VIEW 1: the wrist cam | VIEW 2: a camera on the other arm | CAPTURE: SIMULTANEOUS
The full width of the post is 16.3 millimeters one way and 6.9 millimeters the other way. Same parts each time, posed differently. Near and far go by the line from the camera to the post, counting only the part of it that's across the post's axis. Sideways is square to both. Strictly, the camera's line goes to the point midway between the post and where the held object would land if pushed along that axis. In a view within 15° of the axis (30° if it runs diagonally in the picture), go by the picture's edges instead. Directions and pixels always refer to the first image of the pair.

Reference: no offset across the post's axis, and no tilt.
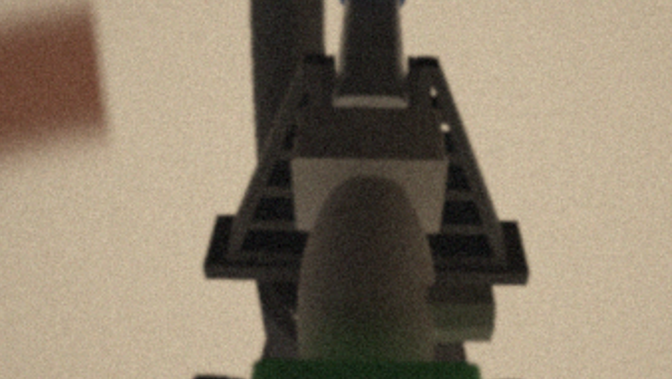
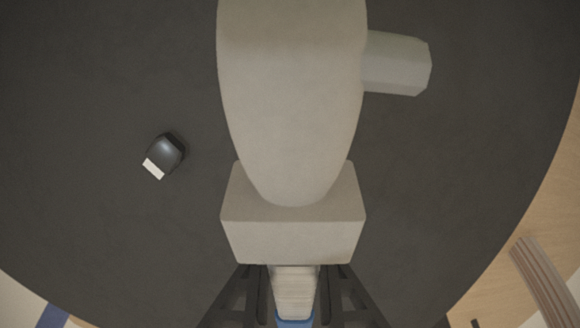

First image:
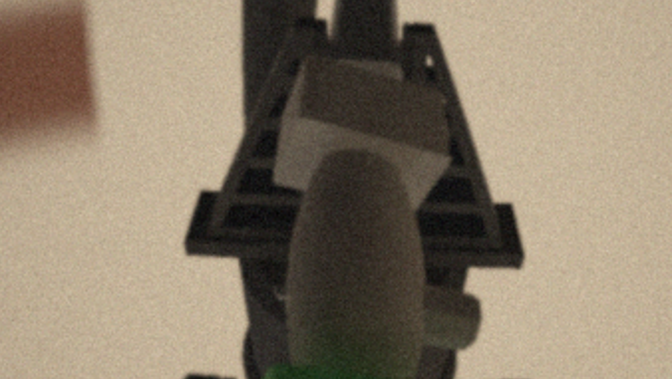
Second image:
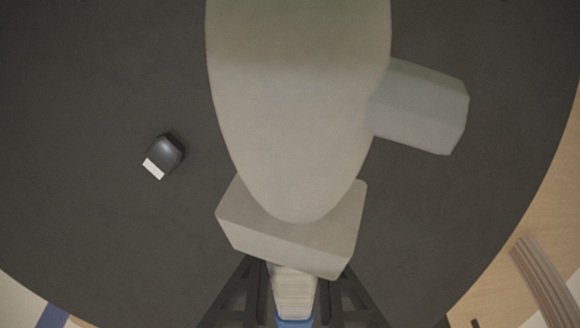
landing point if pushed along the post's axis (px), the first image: (362, 74)

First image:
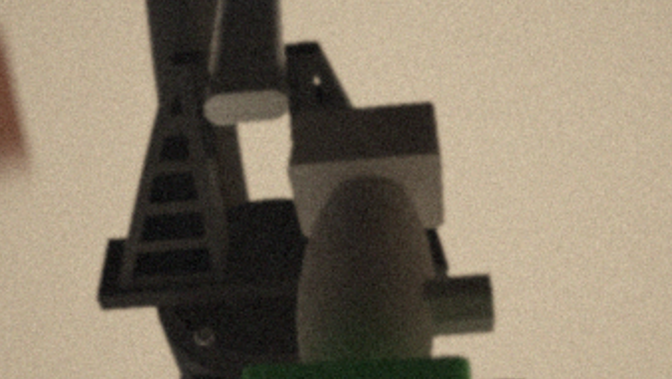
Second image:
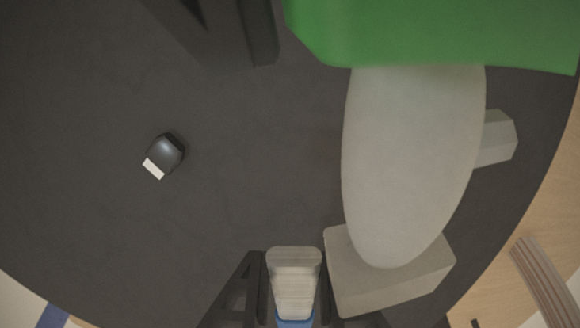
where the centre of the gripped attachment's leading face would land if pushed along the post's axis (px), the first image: (367, 135)

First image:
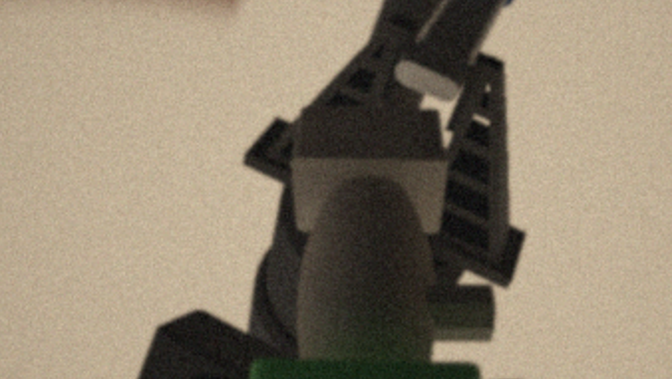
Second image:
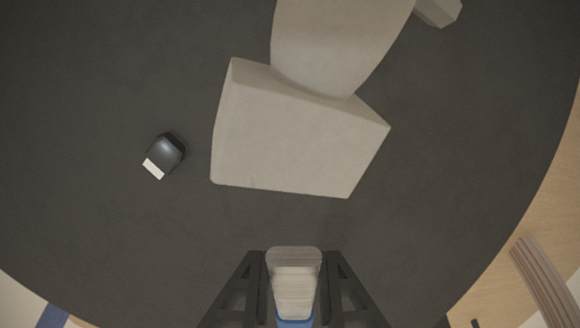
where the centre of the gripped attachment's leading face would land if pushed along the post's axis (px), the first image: (419, 66)

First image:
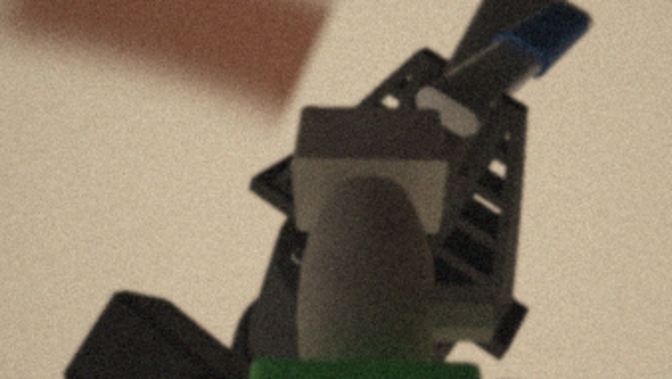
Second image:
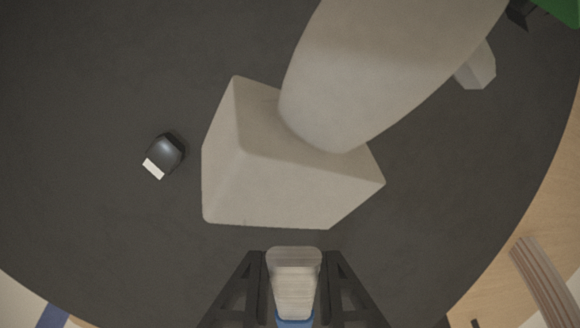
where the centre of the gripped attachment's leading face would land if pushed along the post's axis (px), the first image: (427, 101)

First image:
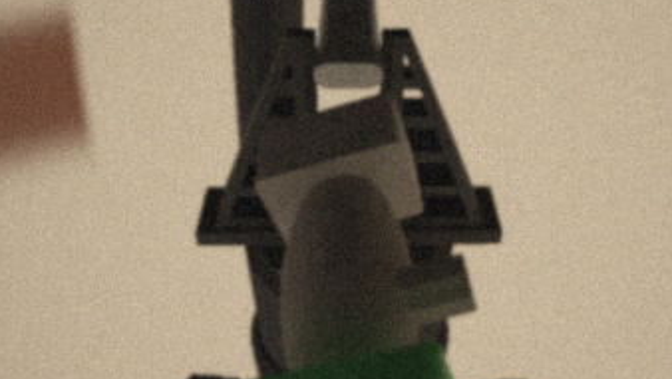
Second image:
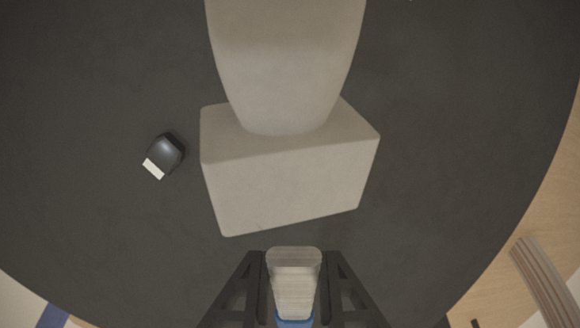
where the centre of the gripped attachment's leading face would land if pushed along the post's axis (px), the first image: (339, 75)
